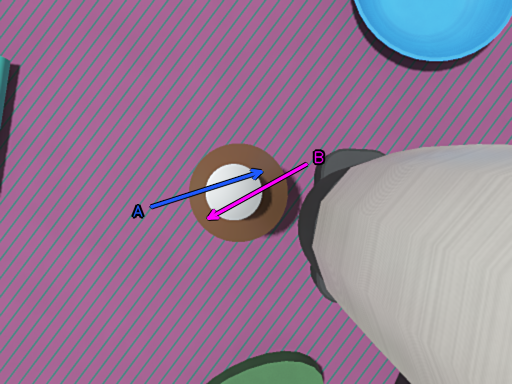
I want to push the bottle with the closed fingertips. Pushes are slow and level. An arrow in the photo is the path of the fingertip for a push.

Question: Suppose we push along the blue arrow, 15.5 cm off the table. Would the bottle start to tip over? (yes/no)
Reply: yes
